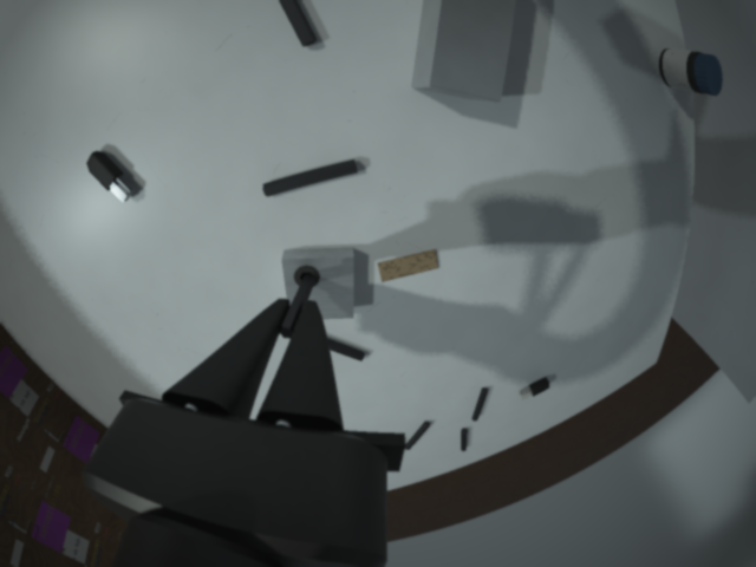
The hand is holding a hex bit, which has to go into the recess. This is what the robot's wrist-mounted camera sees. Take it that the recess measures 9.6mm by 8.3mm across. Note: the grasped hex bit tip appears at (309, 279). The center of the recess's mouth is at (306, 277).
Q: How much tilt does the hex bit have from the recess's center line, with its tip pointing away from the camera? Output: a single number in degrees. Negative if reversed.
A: 3

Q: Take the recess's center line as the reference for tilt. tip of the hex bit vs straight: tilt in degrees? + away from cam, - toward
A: +3°

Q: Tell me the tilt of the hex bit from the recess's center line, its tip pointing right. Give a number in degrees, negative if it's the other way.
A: 9

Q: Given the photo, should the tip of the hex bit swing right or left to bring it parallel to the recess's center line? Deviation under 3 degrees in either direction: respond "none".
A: Left
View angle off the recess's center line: 32 degrees
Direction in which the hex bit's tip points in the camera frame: [0.02, -0.48, 0.88]
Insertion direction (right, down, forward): [-0.13, -0.54, 0.83]
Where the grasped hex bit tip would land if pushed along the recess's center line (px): (309, 279)
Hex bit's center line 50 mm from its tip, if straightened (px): (305, 329)
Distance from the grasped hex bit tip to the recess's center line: 2 mm
